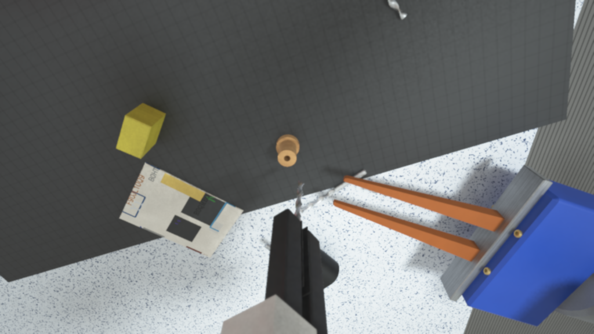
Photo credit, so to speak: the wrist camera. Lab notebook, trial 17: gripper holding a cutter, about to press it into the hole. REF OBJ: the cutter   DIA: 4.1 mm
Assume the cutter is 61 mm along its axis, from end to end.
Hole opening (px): (287, 158)
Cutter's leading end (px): (301, 182)
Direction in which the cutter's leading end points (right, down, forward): [0.07, -0.54, 0.84]
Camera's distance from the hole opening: 20.3 cm
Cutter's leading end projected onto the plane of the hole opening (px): (300, 168)

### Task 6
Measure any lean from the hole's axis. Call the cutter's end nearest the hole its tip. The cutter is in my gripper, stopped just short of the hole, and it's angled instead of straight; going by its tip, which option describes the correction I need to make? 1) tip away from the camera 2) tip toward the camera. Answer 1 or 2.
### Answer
1

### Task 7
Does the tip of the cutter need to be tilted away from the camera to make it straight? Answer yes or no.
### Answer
yes

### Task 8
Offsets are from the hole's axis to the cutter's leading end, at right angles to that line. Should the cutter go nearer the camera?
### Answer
Yes

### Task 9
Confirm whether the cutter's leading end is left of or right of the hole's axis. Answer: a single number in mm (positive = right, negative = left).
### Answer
9

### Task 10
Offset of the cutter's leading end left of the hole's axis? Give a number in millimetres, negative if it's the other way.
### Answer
-9

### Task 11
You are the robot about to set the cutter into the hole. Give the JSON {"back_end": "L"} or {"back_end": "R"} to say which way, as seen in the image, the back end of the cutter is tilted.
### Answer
{"back_end": "L"}

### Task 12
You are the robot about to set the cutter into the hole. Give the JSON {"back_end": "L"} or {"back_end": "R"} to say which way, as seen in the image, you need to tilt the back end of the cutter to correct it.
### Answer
{"back_end": "R"}
